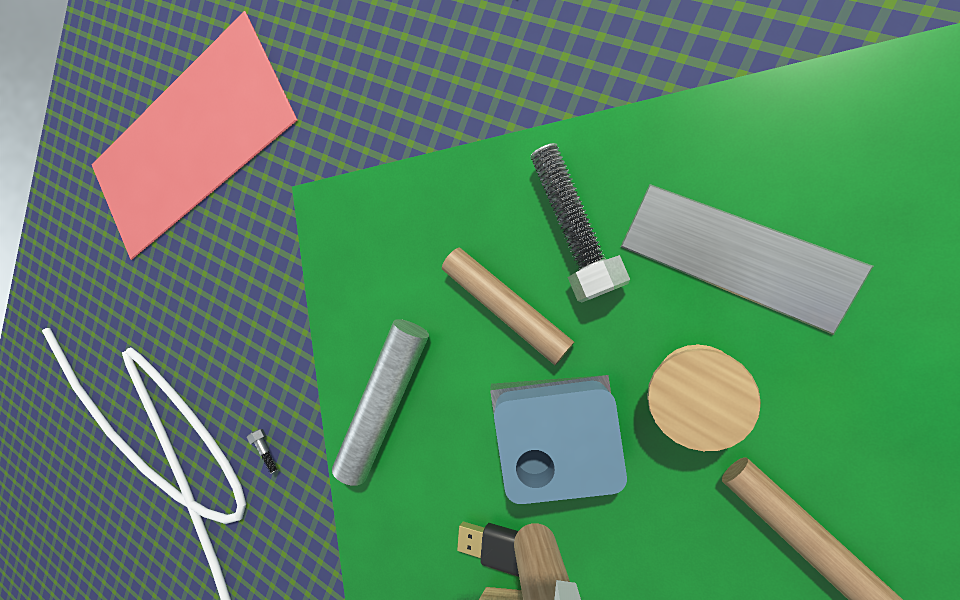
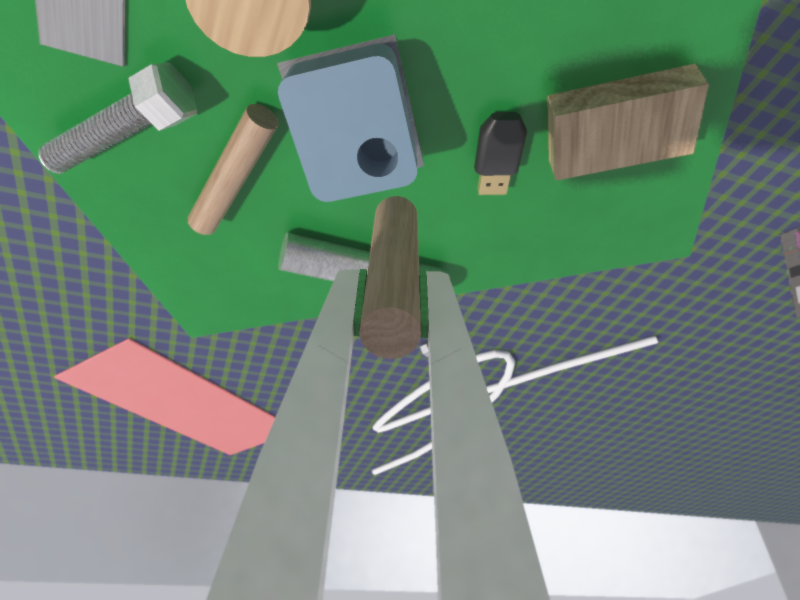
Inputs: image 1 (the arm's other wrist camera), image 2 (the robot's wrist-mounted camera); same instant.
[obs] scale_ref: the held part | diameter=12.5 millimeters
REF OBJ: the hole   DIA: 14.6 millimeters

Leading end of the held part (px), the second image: [396, 216]
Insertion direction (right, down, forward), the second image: [0.01, -0.58, 0.81]
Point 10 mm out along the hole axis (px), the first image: [536, 479]
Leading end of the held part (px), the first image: [534, 544]
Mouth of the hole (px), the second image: [377, 157]
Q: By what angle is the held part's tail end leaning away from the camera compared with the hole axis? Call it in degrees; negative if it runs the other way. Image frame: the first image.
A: 1
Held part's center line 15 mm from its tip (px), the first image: [542, 573]
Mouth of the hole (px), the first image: [535, 468]
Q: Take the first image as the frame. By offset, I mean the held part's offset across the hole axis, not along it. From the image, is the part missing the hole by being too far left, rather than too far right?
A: Yes
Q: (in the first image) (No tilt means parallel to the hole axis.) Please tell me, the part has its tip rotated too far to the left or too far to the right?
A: Too far to the left.
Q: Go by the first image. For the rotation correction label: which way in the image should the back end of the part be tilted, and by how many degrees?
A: Left, 6°
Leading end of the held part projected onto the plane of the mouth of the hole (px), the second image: [398, 160]
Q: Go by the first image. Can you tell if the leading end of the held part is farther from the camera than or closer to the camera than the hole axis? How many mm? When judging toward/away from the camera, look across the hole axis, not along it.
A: 7 mm farther
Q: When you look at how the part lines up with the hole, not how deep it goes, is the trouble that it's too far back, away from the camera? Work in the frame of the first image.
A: Yes
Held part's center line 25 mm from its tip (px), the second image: [394, 252]
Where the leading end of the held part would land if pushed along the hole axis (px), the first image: [531, 488]
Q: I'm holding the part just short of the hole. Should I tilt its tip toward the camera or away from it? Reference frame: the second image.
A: Toward the camera.
